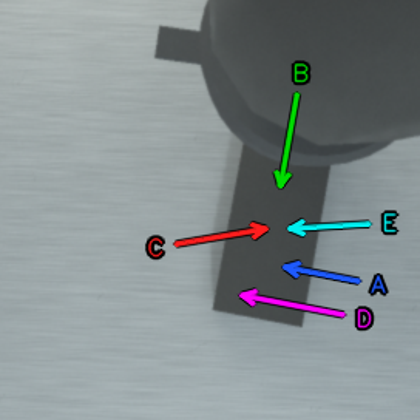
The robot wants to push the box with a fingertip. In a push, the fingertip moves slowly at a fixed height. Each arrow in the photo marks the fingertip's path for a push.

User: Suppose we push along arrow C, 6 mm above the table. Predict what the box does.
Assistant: It slides along with almost no turn.

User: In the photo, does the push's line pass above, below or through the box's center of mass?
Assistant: Through it

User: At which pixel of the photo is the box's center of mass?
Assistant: [272, 230]

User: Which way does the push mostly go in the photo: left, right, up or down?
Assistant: right

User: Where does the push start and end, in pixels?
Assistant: From [176, 243] to [265, 228]
